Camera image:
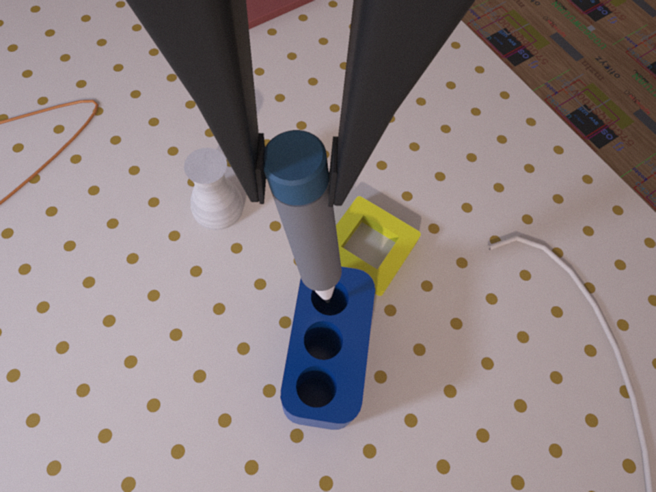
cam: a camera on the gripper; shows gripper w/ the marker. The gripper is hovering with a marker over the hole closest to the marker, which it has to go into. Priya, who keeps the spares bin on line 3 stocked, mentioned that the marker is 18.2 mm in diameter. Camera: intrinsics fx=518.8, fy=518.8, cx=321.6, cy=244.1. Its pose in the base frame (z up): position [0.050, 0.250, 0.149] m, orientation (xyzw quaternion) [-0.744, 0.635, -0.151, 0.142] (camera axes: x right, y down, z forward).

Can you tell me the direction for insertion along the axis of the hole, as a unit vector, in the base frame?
[0.00, 0.00, -1.00]
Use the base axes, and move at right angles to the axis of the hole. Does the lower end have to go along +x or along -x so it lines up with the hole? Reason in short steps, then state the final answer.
Move right ≈ 0.7 mm, along [-0.03, -1.00, 0.00]
Move to the far side ≈ 3.8 mm, along [1.00, -0.03, 0.00]
x: 0.7 × -0.03 + 3.8 × 1.0 = 3.8 mm
=> +x
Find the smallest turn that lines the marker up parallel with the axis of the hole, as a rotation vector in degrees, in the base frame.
[7, 1, 0]
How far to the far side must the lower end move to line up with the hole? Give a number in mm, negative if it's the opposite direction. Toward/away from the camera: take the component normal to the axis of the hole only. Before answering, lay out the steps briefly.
Lower end at (327, 300), hole at (329, 297)
Gap along the axis ≈ 4.9 mm
Pushed straight in, it lands at (327, 303)
Its miss has a component of 6.9 px to the near side
Scale that way ≈ 1.84 px/mm
Offset = 6.9 / 1.84 = 3.8 mm
=> 3.8
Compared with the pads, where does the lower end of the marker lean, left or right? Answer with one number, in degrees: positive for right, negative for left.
7
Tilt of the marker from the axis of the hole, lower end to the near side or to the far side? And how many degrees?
Far side, 2°
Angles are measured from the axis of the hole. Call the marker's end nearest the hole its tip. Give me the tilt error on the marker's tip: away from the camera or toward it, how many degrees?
Away from the camera, 2°
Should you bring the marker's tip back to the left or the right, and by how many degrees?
The left, 7°
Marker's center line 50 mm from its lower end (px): (319, 265)
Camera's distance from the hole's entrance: 27.2 cm
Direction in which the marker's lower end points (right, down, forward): [0.08, 0.40, 0.91]
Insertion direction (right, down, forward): [-0.04, 0.40, 0.91]
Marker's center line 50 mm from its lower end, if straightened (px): (334, 264)
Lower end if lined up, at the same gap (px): (330, 294)
